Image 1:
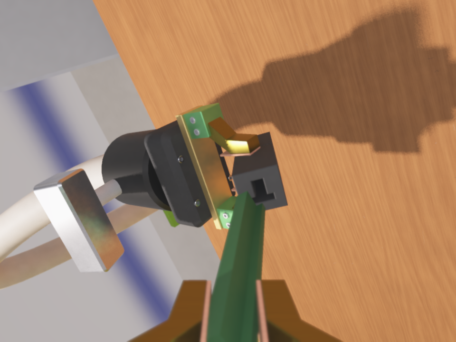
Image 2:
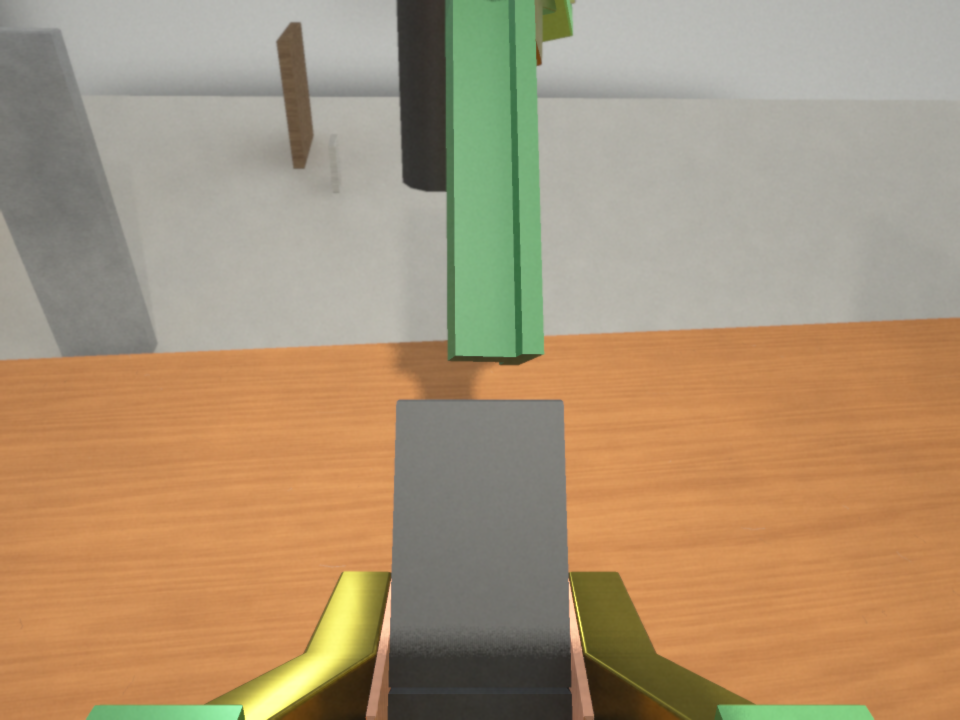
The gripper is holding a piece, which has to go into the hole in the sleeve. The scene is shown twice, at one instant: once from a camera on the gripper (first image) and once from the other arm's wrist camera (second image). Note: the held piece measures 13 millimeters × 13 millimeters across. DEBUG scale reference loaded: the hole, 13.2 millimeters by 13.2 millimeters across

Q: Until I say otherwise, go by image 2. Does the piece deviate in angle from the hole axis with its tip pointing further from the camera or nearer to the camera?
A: Further
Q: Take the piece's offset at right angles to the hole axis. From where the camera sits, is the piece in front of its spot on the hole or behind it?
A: in front
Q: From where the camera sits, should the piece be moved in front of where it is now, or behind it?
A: behind
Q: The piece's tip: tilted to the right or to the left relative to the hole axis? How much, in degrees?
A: 1° right
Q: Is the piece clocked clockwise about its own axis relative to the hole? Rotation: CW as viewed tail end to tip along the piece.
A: No
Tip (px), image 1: (248, 203)
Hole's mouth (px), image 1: (260, 191)
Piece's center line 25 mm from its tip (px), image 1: (243, 230)
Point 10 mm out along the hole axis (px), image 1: (260, 199)
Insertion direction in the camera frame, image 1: [0.07, -0.37, 0.93]
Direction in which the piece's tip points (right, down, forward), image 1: [0.14, -0.37, 0.92]
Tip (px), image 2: (491, 359)
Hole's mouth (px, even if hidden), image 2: (480, 410)
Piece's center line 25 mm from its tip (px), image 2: (489, 208)
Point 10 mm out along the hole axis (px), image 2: (480, 351)
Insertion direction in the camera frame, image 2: [0.00, 0.98, -0.21]
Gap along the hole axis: 7 mm
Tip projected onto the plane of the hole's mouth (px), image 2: (491, 404)
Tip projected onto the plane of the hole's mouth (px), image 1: (248, 197)
